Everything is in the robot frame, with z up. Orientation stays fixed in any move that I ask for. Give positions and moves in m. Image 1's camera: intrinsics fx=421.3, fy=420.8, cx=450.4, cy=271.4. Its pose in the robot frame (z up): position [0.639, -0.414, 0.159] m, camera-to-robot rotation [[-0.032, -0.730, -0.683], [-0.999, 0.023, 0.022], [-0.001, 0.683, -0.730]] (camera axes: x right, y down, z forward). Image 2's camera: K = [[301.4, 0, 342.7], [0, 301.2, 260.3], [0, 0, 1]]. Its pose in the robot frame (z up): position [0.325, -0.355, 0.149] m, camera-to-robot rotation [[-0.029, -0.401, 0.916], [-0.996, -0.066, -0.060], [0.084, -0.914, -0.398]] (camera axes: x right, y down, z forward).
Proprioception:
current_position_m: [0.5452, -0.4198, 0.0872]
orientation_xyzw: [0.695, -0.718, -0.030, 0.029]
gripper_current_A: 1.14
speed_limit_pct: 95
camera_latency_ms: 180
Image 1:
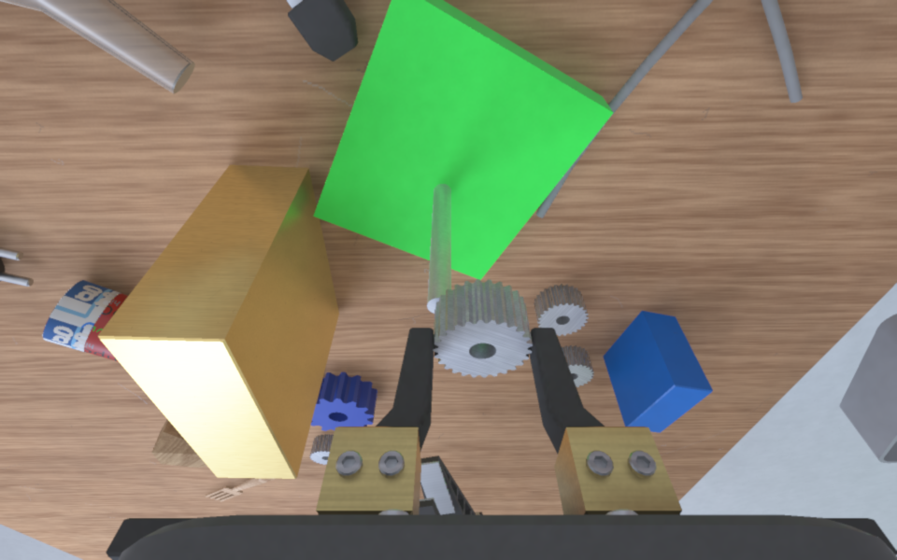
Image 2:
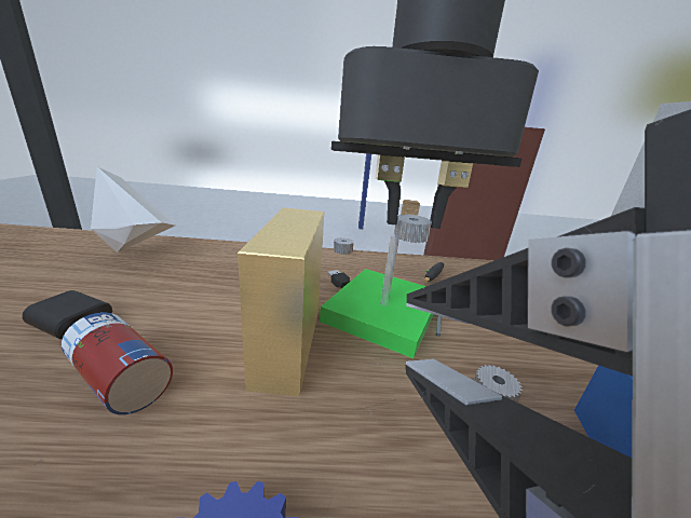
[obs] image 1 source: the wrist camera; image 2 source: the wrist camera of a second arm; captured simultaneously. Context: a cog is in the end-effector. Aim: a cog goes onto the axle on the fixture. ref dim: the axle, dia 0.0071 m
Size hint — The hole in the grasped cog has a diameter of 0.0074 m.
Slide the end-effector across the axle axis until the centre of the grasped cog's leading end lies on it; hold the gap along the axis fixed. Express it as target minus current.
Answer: [0.0013, 0.0119, 0.0000]
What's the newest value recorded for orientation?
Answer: [0.695, -0.718, -0.030, 0.029]
